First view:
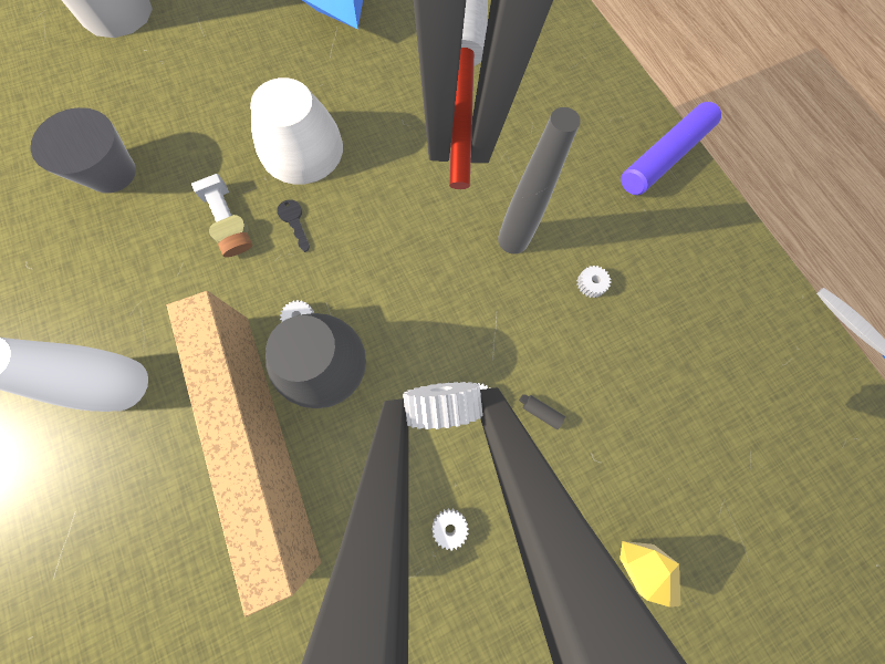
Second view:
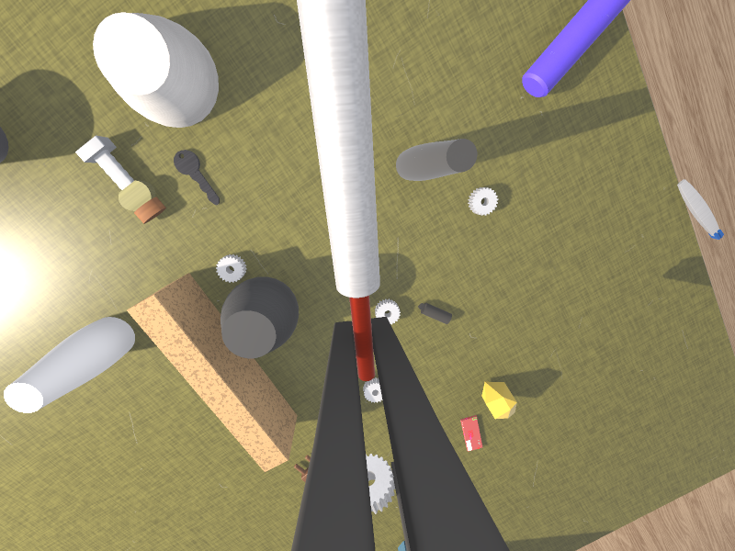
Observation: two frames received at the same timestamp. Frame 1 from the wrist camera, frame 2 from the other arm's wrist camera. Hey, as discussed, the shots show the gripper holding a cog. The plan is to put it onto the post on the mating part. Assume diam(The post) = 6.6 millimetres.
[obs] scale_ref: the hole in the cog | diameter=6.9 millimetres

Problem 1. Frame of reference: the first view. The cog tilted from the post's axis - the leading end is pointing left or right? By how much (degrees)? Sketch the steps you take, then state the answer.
Leading end at (441, 388)
10 mm back along its center line: (445, 421)
If it were straight, that would be at (440, 422)
The difference has a component of 4.8 px right
At about 3.31 px/mm, that's 4.8 / 3.31 = 1.5 mm
Its back end leans asin(1.5 / 10) = 9° that way, so its leading end points left
=> Left, 9°

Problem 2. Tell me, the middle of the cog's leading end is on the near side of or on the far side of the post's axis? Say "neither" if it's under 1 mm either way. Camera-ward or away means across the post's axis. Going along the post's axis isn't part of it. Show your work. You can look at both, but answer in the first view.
The first view: leading end at (441, 388), post at (459, 185)
The second view: leading end at (368, 478), post at (366, 374)
Let g be the gap along the axis, d the offset away from the first view's camera, and s the offset to the right in the first view
s ≈ -3.6 mm
In the first view it looks 57.6 mm out along the axis: 0.94 g + 0.34 d = 57.6
In the second view it looks 47.0 mm out along the axis: 0.66 g - 0.75 d + 0.02 s = 47.0
Solving: g = 63.7 mm, d = -6.7 mm
=> Near side

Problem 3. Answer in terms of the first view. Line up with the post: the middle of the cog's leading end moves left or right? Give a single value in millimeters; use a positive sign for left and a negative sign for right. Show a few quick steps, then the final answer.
Leading end at (441, 388), post at (459, 185)
Gap along the axis ≈ 63.8 mm
Pushed straight on, it lands at (448, 177)
Its miss has a component of 11.6 px left
Scale that way ≈ 3.23 px/mm
Offset = 11.6 / 3.23 = 3.6 mm
=> -3.6
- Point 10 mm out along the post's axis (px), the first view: (458, 217)
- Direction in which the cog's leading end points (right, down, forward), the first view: [-0.11, -0.99, -0.02]
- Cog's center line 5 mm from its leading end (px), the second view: (370, 483)
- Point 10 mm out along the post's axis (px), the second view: (368, 391)
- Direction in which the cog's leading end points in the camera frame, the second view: [-0.20, -0.81, -0.55]
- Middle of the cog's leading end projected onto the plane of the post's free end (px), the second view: (357, 389)
